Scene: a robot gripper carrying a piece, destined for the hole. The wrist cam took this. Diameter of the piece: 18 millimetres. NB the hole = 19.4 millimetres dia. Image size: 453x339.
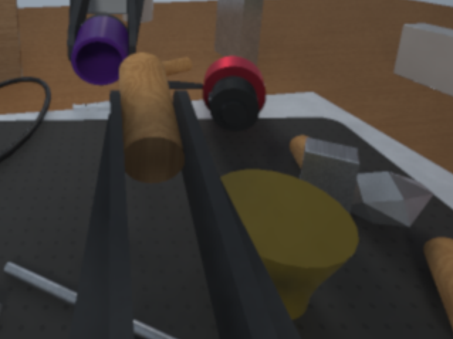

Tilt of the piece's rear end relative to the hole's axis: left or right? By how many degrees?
right, 3°

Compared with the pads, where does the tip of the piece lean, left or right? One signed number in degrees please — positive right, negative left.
+1
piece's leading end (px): (141, 72)
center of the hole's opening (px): (99, 62)
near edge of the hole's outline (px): (100, 41)
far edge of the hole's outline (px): (98, 82)
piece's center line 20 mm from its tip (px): (145, 103)
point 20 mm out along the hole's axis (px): (93, 91)
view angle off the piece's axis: 33°
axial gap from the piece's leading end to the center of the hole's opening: 5 mm
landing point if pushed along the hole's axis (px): (141, 66)
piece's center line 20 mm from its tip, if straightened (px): (142, 103)
